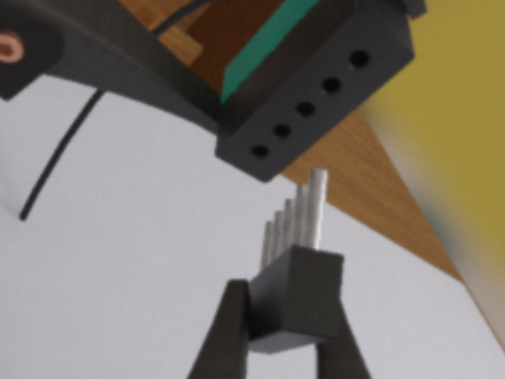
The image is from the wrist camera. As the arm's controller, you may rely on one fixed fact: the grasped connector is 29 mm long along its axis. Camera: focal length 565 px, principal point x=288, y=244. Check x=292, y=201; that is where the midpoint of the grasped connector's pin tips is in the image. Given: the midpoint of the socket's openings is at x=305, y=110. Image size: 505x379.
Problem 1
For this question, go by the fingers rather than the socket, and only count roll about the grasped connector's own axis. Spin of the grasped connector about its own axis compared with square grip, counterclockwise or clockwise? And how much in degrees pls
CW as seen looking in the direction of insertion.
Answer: clockwise, 17 degrees
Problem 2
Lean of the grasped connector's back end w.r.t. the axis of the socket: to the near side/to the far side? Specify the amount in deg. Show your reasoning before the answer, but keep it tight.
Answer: If it were straight, the grasped connector would be seen about 50° from end-on
It's seen about 69° from end-on
Its back end leans 69 - 50 = 19° to the far side, so its leading end points to the near side
=> far side, 19 degrees
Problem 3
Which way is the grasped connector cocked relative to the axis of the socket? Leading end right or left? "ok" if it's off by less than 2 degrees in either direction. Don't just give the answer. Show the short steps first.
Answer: Leading end at x=292, y=201
20 mm back along its center line: x=280, y=299
If it were straight, that would be at x=290, y=286
The difference has a component of 10.5 px left
At about 5.41 px/mm, that's 10.5 / 5.41 = 1.9 mm
Its back end leans asin(1.9 / 20) = 5° that way, so its leading end points right
=> right
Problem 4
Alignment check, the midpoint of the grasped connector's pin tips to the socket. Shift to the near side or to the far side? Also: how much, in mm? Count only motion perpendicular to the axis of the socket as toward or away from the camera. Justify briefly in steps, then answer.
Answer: Leading end at x=292, y=201, socket at x=305, y=110
Gap along the axis ≈ 19.1 mm
Pushed straight in, it lands at x=293, y=134
Its miss has a component of 24.2 px to the far side
Scale that way ≈ 3.54 px/mm
Offset = 24.2 / 3.54 = 6.8 mm
=> near side, 6.8 mm
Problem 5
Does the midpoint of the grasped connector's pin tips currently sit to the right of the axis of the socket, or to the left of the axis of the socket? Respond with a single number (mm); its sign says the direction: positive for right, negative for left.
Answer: -2.5
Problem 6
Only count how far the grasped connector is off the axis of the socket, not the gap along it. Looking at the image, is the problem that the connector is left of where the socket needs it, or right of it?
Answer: It's left of it.
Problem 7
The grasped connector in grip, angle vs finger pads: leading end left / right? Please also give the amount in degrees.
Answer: right, 6 degrees
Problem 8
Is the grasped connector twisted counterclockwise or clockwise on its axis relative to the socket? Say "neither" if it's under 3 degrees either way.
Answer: counterclockwise
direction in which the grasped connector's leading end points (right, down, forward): [0.11, -0.95, 0.28]
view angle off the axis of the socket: 41 degrees
